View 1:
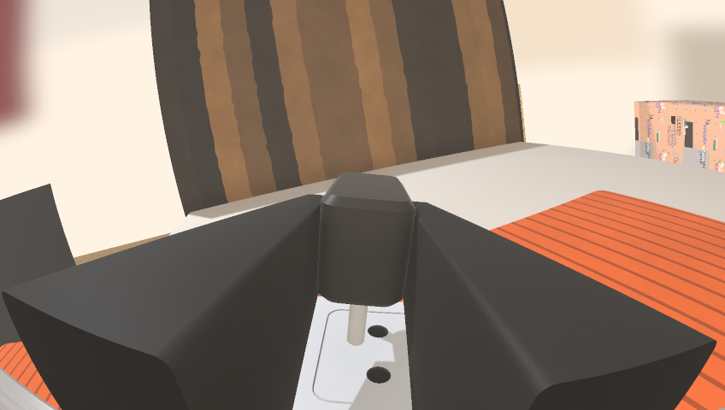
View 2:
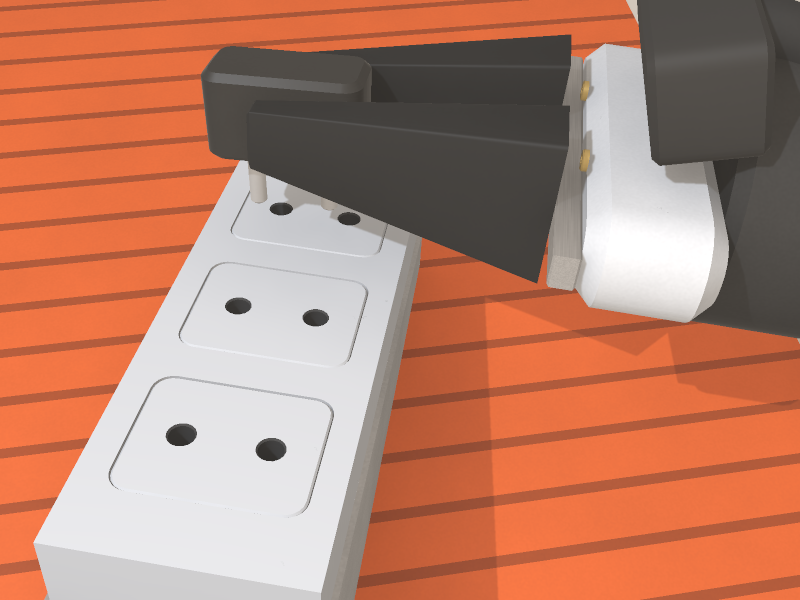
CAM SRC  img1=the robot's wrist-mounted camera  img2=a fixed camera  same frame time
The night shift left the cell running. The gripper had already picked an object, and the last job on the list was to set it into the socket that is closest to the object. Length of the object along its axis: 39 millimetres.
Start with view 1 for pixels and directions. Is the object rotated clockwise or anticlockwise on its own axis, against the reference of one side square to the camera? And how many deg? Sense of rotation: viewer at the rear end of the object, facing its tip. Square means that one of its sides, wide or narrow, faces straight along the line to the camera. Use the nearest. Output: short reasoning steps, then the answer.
Across its tip, its midline runs from (349, 321) to (364, 322)
Square to the camera, that would run from (349, 321) to (364, 322)
So it's rolled about 0°
=> 0°

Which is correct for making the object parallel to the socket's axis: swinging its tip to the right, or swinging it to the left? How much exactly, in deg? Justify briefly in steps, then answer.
Tip at (356, 321)
30 mm back along its center line: (366, 220)
If it were straight, that would be at (363, 221)
The difference has a component of 2.4 px to the right
At about 4.06 px/mm, that's 2.4 / 4.06 = 0.6 mm
Its rear end leans asin(0.6 / 30) = 1° that way, so its tip points to the left
=> 1° right

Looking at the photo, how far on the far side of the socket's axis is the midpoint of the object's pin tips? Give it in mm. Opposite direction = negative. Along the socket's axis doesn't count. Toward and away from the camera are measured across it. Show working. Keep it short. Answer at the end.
View 1: tip at (356, 321), socket at (378, 351)
View 2: tip at (294, 203), socket at (315, 213)
Let g be the gap along the axis, d the offset away from view 1's camera, and s the offset to the right in view 1
s ≈ -6.7 mm
In view 1 it looks 7.7 mm out along the axis: 0.75 g + 0.66 d + 0.03 s = 7.7
In view 2 it looks -5.5 mm across the axis (right is positive): -0.97 d + 0.24 s = -5.5
Solving: g = 7.0 mm, d = 4.0 mm
=> 4.0

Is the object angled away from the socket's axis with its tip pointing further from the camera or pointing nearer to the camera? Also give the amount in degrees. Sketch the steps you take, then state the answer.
If it were straight, the object would be seen about 53° from end-on
It's seen about 57° from end-on
Its rear end leans 57 - 53 = 4° further from the camera, so its tip points nearer to the camera
=> 4° nearer
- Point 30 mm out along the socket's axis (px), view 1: (388, 256)
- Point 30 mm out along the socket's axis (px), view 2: (316, 116)
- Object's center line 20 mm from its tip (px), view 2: (290, 135)
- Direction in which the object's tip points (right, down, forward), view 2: [-0.02, 0.79, 0.62]
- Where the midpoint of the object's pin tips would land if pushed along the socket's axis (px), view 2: (294, 225)
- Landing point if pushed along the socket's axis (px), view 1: (355, 340)

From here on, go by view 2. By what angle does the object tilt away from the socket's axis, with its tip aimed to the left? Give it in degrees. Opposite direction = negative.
-3

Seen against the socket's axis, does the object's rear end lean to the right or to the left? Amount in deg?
3° left
